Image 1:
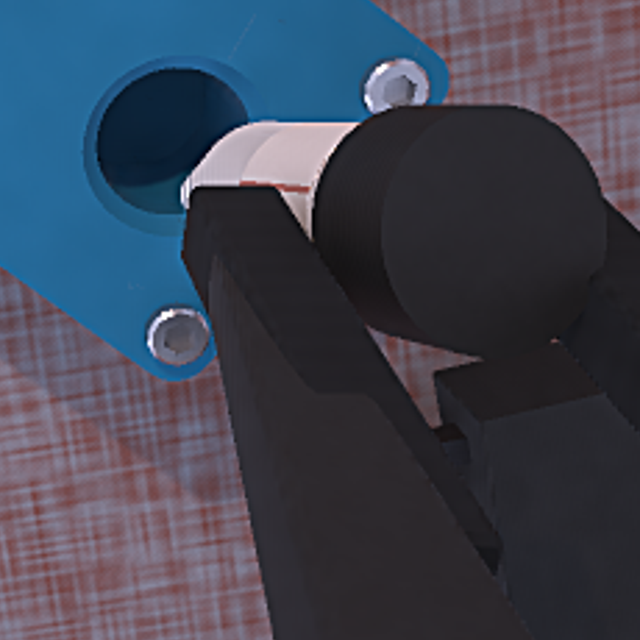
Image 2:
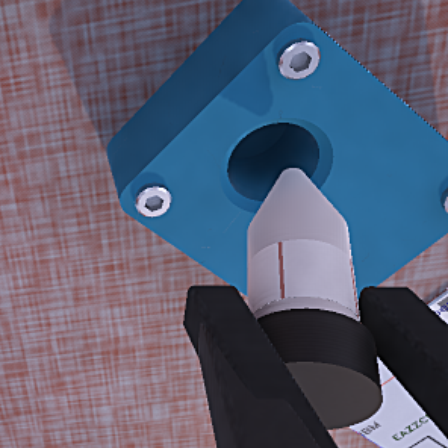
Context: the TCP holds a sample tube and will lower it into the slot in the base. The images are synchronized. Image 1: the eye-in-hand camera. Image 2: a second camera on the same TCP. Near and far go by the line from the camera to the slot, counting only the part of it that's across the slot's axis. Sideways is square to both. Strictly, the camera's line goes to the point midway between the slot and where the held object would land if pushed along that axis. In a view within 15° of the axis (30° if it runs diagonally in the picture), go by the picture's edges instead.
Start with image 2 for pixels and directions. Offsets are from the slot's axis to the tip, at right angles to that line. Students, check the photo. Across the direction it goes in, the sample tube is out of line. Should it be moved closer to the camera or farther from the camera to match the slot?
Farther

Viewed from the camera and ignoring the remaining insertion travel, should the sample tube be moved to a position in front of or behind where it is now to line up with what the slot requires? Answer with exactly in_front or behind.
behind

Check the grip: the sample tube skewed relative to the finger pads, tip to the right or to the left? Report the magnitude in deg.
Right, 12°

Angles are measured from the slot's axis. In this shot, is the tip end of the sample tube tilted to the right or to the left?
It's tilted to the right.

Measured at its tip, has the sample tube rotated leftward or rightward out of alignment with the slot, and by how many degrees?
Rightward, 19°

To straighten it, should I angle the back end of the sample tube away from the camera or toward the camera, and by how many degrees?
Toward the camera, 5 degrees

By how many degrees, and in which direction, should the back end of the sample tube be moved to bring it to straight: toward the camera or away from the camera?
5°, toward the camera
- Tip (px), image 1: [197, 194]
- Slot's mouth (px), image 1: [178, 147]
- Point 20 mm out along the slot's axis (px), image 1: [235, 212]
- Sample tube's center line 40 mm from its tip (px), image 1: [462, 227]
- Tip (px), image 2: [292, 175]
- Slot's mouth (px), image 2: [276, 167]
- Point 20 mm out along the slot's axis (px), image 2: [314, 228]
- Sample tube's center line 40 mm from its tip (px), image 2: [306, 375]
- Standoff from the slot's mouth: 7.6 mm
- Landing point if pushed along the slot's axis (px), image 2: [278, 155]
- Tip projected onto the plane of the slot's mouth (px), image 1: [177, 170]
